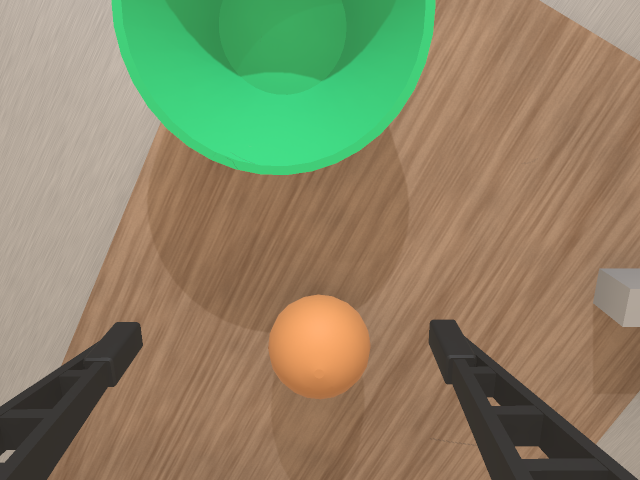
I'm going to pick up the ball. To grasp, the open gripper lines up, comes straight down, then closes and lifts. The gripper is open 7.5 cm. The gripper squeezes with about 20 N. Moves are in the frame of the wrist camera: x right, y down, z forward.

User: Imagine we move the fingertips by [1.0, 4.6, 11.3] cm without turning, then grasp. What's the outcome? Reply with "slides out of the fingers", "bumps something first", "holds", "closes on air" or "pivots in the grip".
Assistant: slides out of the fingers

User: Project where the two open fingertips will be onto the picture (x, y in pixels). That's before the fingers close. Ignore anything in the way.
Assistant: [244, 384] and [397, 382]

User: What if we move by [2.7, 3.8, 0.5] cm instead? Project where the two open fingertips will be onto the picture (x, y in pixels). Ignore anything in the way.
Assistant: [247, 471] and [523, 469]

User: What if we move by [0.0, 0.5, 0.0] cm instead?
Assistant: [142, 351] and [428, 349]

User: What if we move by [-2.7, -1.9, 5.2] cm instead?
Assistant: [118, 255] and [323, 253]

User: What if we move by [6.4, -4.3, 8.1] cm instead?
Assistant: [361, 197] and [538, 195]
